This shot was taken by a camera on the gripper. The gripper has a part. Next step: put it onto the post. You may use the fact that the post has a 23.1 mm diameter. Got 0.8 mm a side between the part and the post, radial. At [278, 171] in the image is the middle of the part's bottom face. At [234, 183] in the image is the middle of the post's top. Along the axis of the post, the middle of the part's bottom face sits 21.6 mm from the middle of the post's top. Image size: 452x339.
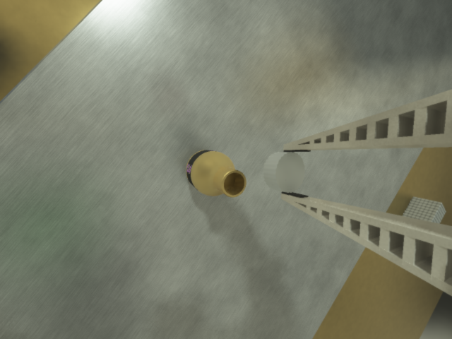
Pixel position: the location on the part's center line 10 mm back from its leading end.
[287, 172]
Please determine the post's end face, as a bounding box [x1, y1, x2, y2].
[221, 170, 246, 197]
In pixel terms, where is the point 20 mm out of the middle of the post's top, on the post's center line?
[246, 189]
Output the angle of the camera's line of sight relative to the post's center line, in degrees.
29°
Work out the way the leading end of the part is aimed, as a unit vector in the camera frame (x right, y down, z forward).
[-0.48, -0.07, 0.88]
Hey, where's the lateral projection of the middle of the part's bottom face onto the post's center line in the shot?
[247, 190]
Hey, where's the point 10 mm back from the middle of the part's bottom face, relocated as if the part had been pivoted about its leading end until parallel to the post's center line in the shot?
[287, 173]
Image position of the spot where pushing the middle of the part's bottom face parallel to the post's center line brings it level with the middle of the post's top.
[261, 167]
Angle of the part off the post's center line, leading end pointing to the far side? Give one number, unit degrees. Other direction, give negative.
-3
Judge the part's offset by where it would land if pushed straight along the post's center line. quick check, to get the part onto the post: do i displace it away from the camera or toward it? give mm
toward the camera, 20.3 mm
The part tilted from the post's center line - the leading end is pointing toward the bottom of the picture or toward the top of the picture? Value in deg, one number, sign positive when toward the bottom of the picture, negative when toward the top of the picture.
+5
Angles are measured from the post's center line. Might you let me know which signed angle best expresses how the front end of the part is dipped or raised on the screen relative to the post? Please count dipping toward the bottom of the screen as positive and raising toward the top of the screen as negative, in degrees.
+5°
